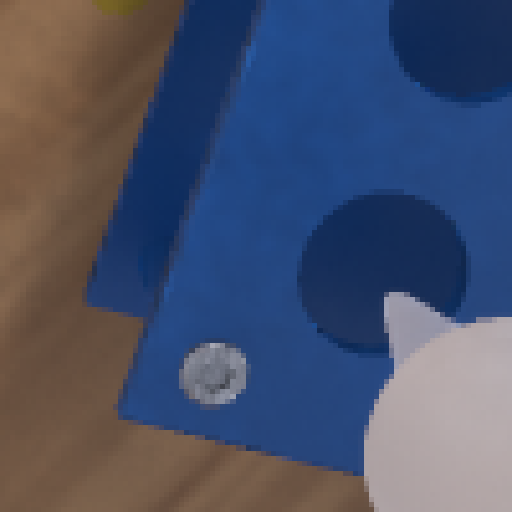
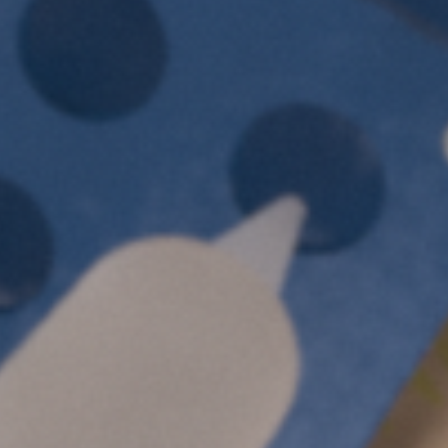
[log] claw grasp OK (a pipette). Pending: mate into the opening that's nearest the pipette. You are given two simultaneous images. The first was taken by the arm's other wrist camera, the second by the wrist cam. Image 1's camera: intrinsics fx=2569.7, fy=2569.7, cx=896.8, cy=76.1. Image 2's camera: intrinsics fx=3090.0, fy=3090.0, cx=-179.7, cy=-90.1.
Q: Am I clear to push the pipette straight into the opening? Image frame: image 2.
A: Yes. It's lined up and straight, so push it straight in.
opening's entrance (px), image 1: [384, 274]
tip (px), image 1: [396, 304]
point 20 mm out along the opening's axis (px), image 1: [435, 345]
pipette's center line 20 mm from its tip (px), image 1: [451, 381]
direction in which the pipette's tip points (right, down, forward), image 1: [-0.37, -0.18, 0.91]
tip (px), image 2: [291, 209]
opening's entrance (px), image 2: [306, 180]
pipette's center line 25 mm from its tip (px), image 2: [213, 309]
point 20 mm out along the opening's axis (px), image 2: [248, 254]
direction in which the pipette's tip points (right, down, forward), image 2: [0.37, -0.21, 0.91]
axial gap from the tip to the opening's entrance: 8.2 mm
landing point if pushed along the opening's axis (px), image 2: [313, 180]
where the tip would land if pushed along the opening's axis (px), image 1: [377, 276]
